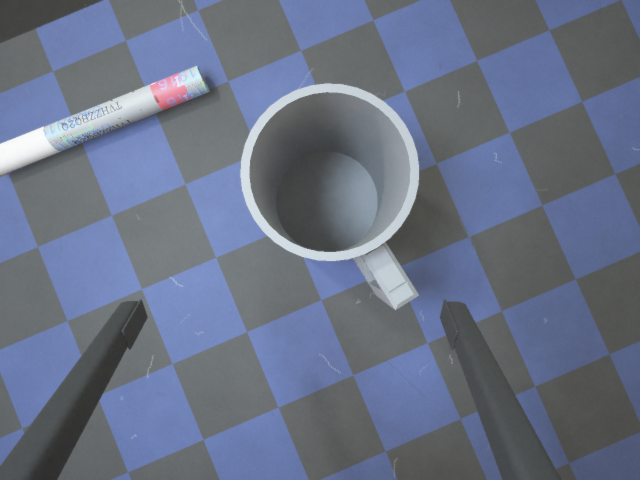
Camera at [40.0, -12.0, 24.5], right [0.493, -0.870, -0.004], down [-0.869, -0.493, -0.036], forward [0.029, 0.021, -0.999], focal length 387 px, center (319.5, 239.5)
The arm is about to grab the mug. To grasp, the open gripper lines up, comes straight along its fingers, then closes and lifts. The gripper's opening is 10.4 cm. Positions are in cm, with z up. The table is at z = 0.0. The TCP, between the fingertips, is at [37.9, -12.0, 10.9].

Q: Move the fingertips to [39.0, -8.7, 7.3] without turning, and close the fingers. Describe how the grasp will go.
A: A finger hits the mug on the way in.

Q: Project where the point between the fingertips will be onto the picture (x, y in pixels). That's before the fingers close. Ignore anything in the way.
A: [247, 237]

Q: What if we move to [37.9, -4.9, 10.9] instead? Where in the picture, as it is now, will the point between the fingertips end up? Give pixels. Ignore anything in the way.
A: [119, 209]

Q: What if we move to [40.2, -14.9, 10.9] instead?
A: [396, 291]

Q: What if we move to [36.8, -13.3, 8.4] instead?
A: [311, 339]

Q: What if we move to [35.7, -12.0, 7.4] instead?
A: [275, 339]

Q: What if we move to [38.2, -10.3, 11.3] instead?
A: [254, 275]

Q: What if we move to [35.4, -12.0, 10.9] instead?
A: [258, 369]

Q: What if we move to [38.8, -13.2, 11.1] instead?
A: [335, 302]
